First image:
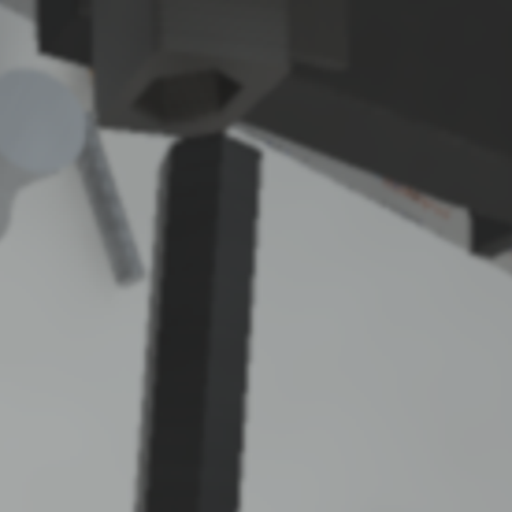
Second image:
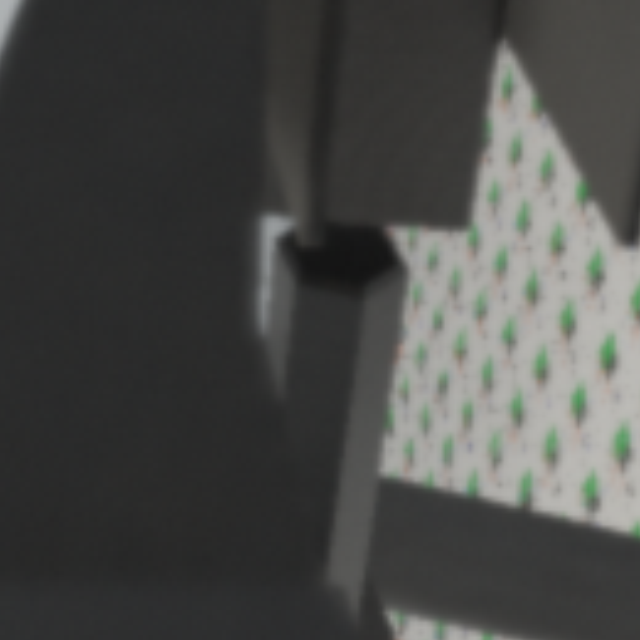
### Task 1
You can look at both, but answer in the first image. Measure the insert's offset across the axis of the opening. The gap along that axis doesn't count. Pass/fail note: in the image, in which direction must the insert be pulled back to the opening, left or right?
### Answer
Left
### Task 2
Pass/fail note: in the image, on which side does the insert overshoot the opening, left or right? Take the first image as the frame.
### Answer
Right
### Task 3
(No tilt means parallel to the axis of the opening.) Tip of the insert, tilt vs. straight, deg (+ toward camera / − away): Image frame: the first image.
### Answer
-3°
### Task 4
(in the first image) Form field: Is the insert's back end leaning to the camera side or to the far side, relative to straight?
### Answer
The back end leans 3° to the camera side.
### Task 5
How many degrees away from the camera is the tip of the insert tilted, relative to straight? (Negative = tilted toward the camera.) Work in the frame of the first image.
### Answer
3°
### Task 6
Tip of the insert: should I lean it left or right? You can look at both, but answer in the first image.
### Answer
Left.
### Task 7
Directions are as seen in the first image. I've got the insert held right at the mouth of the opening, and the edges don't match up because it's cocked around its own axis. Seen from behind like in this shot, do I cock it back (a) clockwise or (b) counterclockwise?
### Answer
a
